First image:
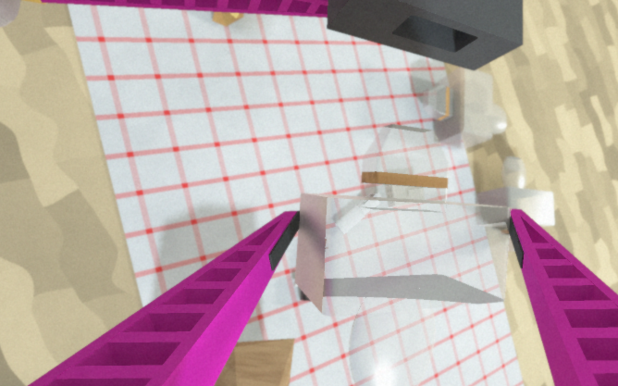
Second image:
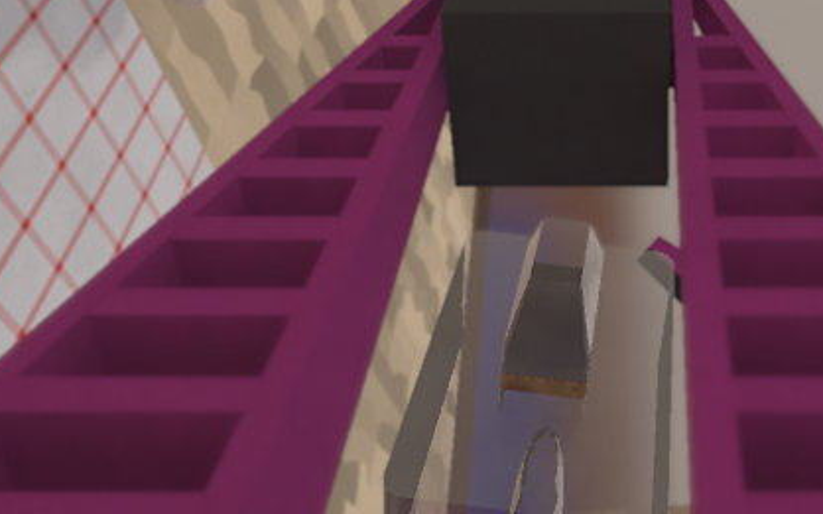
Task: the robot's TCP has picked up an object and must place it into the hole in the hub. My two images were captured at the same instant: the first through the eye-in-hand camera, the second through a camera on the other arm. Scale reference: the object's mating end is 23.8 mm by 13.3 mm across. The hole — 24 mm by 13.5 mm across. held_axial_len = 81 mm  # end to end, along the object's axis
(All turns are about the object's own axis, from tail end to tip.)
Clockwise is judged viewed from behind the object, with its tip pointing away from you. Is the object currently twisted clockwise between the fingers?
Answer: Yes
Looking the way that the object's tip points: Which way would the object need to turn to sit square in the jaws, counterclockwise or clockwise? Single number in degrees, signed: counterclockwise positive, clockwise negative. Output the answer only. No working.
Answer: 29
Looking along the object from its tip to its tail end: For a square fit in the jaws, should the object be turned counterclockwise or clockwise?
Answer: Clockwise
